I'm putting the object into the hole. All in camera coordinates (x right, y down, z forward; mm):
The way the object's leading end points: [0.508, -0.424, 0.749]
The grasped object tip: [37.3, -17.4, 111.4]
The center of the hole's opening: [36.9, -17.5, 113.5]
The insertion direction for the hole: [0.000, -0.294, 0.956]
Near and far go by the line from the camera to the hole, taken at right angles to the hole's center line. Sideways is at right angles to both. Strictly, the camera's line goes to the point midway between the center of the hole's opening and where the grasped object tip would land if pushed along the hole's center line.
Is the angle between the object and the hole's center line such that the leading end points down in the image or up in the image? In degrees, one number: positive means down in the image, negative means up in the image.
-22
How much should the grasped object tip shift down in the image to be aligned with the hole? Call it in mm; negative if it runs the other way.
+0.7
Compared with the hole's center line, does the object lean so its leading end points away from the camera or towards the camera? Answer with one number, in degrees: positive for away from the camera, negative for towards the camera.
+25
